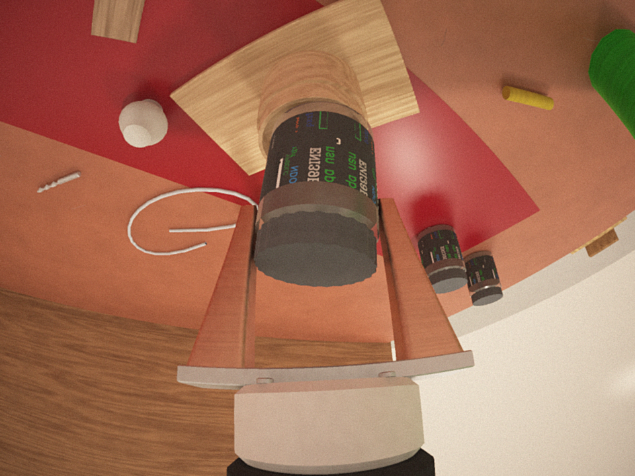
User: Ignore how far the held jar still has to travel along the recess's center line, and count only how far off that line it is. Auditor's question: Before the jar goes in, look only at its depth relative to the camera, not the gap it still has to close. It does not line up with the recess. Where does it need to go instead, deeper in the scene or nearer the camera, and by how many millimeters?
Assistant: Deeper in the scene, 13.6 mm
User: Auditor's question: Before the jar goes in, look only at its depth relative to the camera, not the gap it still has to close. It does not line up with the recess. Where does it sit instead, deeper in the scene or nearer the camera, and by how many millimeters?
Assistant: Nearer the camera, 13.6 mm
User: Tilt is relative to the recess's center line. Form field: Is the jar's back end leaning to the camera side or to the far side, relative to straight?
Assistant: The back end leans 5° to the far side.
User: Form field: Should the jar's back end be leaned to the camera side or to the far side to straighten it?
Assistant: The back end should be leaned 5° to the camera side.
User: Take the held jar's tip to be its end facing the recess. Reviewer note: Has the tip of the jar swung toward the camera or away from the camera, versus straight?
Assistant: The tip has swung 5° toward the camera.
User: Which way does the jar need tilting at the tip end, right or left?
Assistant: Left
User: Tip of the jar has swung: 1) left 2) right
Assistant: 2
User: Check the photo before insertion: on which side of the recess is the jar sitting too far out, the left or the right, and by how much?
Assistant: The right, 5.3 mm
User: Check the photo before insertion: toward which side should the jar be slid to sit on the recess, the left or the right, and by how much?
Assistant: The left, 5.3 mm
